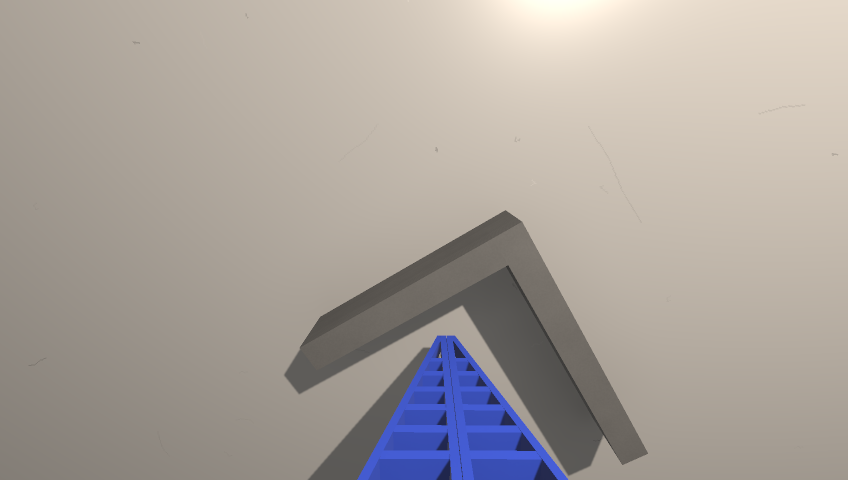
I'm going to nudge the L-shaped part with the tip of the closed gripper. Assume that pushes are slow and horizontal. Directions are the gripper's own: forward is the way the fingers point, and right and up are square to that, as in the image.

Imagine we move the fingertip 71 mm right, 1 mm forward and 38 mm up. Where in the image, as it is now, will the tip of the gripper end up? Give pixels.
(585, 274)

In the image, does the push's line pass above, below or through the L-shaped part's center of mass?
Through it

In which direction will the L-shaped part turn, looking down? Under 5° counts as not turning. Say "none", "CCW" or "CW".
none

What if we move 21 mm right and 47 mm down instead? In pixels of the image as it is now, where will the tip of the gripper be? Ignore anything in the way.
(482, 413)

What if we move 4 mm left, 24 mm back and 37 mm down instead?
(439, 432)

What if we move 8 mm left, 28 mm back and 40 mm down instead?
(432, 444)
